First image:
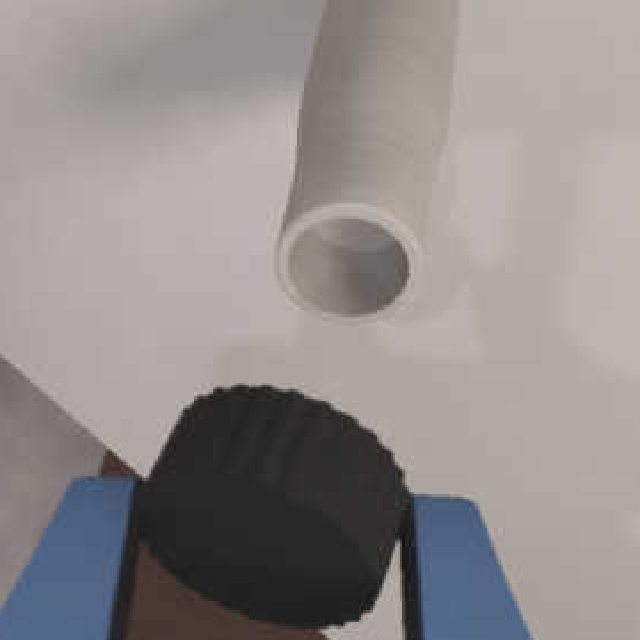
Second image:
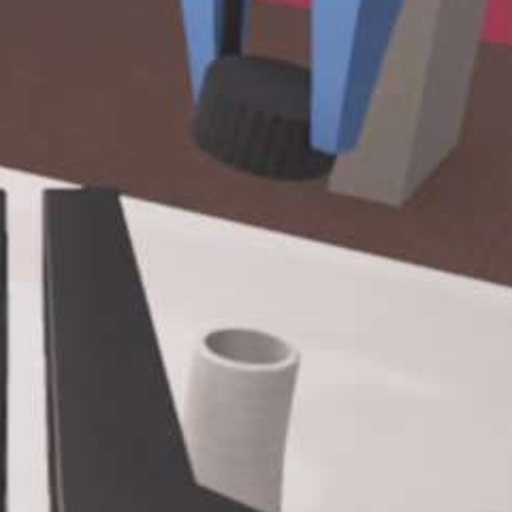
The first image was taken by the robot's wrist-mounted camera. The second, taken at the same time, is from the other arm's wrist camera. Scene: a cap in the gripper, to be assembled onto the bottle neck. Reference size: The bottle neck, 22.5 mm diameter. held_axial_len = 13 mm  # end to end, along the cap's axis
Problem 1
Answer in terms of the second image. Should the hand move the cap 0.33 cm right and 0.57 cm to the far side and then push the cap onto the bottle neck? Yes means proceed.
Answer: No. Swing the cap's back end 7° left and 7° to the far side, pivoting on its leading end. Then make that move, and slide it straight on.

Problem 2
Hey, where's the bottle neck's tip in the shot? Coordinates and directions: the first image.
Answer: [347, 269]

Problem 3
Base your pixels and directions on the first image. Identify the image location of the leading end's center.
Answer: [289, 473]

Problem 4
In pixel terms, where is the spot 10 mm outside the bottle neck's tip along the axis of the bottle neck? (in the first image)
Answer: [340, 314]

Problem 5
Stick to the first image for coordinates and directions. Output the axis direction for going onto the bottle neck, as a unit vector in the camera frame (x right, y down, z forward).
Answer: [0.16, -0.82, 0.55]

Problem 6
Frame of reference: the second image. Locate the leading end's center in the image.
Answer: [262, 145]

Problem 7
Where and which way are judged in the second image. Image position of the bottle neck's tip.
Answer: [247, 346]

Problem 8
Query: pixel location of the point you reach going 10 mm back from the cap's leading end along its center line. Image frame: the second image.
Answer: [275, 99]

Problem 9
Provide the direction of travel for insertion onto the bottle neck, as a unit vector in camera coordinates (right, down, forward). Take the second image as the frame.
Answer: [-0.10, 0.91, 0.40]

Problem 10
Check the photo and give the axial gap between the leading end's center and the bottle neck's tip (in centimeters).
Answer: 4.50 cm

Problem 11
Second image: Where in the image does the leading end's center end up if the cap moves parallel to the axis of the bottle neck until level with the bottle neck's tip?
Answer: [230, 354]

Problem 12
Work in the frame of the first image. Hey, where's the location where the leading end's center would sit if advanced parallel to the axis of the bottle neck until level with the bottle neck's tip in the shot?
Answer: [334, 233]

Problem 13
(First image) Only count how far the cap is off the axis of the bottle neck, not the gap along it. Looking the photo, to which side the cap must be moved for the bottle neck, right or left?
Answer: Right

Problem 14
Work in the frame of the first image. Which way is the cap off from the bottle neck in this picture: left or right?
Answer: left

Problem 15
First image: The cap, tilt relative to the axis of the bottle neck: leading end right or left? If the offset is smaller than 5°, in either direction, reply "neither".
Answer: Right
